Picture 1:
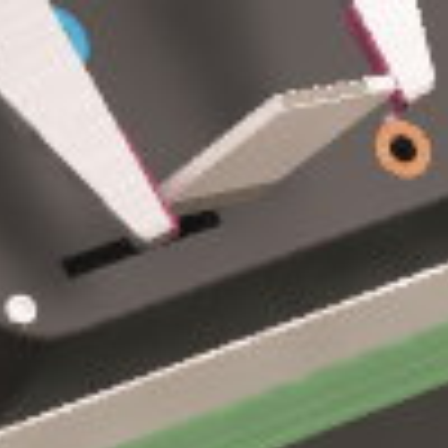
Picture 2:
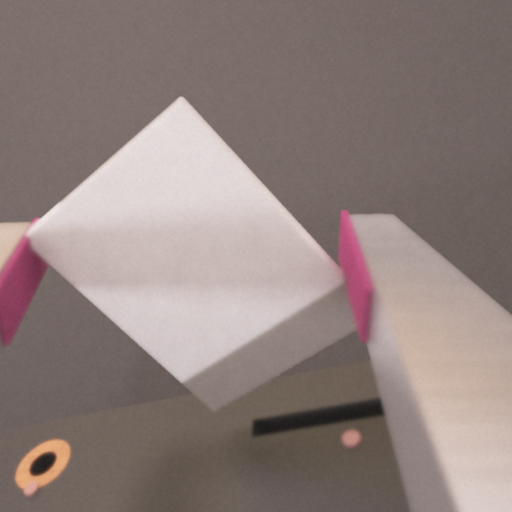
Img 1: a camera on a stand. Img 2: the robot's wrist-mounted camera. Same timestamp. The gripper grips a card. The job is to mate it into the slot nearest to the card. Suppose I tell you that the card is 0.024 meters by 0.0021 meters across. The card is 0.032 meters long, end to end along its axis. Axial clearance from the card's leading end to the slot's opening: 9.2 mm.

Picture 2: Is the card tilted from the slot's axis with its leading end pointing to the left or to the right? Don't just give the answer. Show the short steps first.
Leading end at (291, 362)
30 mm back along its center line: (110, 185)
If it were straight, that would be at (202, 136)
The difference has a component of 106.6 px to the left
At about 9.78 px/mm, that's 106.6 / 9.78 = 10.9 mm
Its back end leans asin(10.9 / 30) = 21° that way, so its leading end points to the right
Answer: right

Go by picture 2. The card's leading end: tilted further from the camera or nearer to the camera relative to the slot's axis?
nearer

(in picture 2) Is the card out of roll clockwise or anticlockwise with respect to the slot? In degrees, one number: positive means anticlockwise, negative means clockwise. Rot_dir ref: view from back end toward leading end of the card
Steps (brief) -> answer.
Across its leading end, its midline runs from (215, 406) to (377, 312)
Matched to the slot, that would run from (215, 405) to (377, 313)
So it's rolled about 0°
Answer: 0

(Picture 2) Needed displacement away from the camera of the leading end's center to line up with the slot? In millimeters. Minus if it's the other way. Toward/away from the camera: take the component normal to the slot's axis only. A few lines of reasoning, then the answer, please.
Picture 2: leading end at (291, 362), slot at (348, 412)
Picture 1: leading end at (190, 206), slot at (142, 241)
Let g be the gap along the axis, d the offset away from picture 2's camera, and s the offset to the right in picture 2
s ≈ -4.4 mm
In picture 2 it looks 7.1 mm out along the axis: 0.7 g + 0.71 d + 0.03 s = 7.1
In picture 1 it looks 2.2 mm across the axis (right is positive): 0.96 d - 0.29 s = 2.2
Solving: g = 9.4 mm, d = 1.0 mm
Answer: -1.0
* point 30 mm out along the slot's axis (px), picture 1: (210, 154)
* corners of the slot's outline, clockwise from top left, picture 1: (60, 260), (213, 205), (222, 224), (69, 279)
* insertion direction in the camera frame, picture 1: [-0.36, 0.17, 0.92]
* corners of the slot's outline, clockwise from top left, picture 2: (252, 419), (451, 385), (457, 403), (251, 437)
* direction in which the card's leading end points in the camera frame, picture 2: [0.67, 0.69, 0.27]
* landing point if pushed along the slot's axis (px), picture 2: (312, 417)
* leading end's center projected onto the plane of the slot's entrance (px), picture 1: (170, 232)

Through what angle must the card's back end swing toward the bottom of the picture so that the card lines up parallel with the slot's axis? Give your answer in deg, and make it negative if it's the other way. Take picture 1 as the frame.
10

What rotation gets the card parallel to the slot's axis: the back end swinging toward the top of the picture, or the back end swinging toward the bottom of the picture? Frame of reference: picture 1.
down
